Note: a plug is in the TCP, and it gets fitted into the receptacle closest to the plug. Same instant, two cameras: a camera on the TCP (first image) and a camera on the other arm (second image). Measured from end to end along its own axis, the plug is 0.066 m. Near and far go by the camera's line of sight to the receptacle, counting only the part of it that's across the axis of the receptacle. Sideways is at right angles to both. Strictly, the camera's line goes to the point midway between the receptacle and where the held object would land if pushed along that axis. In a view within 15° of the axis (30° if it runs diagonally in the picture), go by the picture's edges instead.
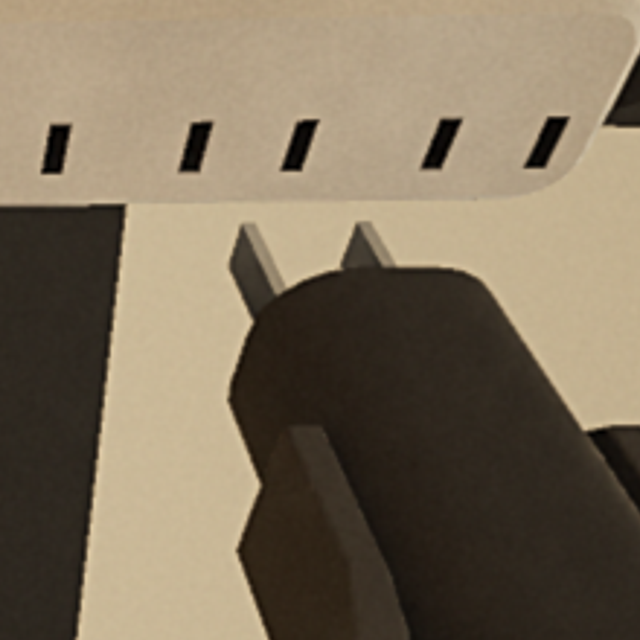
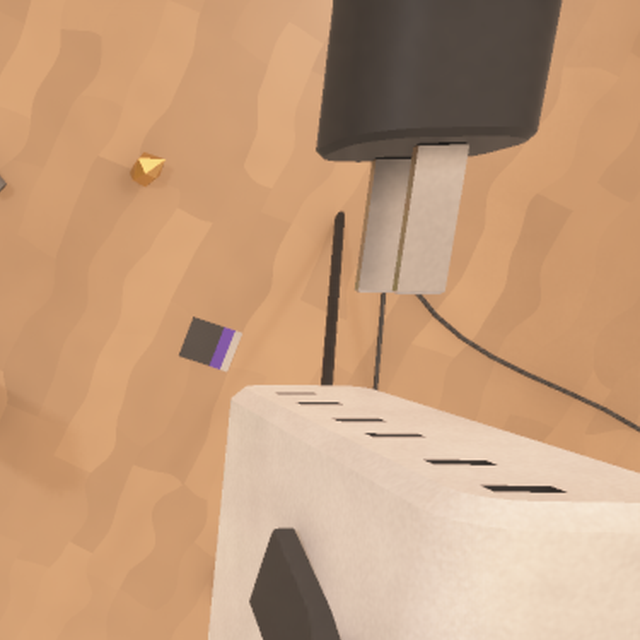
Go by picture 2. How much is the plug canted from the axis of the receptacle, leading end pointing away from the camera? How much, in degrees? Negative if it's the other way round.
0
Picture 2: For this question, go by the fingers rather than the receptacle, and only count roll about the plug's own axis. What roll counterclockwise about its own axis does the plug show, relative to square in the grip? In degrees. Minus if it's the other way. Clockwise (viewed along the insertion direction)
0
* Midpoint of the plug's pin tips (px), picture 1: x=296, y=241
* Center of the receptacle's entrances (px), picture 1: x=247, y=146
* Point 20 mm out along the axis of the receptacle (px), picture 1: x=298, y=244
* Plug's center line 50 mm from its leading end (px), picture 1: x=478, y=591
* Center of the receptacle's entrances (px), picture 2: x=376, y=427
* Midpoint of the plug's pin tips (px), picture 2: x=396, y=293
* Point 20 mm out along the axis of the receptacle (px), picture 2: x=397, y=289
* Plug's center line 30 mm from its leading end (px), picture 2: x=431, y=59
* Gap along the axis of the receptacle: 19.5 mm
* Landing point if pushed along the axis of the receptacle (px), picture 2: x=376, y=427
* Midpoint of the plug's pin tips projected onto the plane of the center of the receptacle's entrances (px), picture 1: x=247, y=146
